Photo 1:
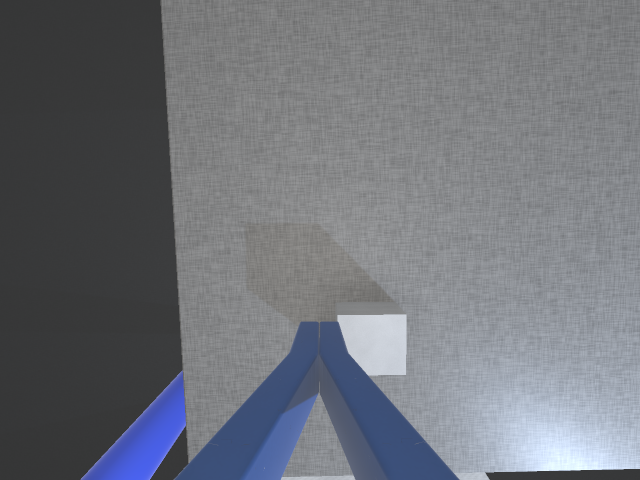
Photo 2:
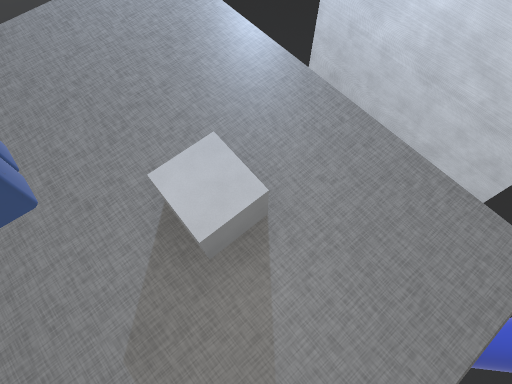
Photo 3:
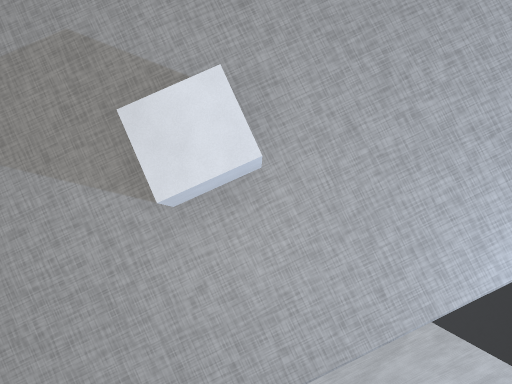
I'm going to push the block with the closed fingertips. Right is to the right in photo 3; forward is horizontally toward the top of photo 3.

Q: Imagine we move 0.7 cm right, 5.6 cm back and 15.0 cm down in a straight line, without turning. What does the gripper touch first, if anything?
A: Nothing
